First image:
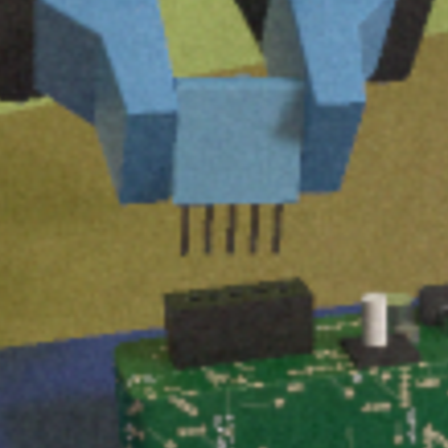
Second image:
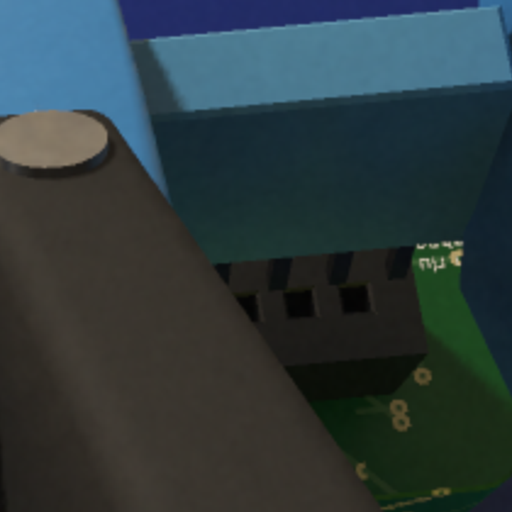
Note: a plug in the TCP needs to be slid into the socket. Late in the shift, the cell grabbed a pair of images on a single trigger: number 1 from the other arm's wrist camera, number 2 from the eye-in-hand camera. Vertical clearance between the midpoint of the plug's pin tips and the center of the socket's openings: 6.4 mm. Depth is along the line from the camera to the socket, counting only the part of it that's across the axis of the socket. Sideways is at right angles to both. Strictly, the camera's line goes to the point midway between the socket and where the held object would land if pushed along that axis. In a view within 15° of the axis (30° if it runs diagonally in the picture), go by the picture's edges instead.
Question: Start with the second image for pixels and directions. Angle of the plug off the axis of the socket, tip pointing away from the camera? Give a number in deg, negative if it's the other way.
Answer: -1
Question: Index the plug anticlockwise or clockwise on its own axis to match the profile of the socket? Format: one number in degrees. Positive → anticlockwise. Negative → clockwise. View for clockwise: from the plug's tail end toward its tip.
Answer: 1
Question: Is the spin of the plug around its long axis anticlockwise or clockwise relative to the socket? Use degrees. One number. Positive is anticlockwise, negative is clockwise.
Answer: -1
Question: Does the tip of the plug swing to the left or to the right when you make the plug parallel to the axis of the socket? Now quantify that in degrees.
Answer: 7° left
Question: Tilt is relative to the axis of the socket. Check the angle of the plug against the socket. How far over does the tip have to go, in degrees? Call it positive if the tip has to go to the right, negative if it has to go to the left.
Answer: -7°
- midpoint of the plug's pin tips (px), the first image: (229, 253)
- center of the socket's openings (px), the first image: (237, 293)
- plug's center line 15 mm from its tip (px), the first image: (234, 160)
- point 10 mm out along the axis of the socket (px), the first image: (234, 231)
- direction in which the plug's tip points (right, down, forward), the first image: [0.00, 0.83, 0.56]
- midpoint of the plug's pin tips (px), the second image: (276, 282)
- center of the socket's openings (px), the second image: (245, 308)
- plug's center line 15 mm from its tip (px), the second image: (296, 173)
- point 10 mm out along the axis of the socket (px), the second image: (273, 256)
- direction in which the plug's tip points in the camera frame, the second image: [0.05, 0.45, 0.89]
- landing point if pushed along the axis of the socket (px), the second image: (258, 314)
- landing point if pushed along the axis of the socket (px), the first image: (232, 293)
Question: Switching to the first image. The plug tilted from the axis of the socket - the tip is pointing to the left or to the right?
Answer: left
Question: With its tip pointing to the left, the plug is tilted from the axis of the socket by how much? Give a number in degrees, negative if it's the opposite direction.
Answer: 6
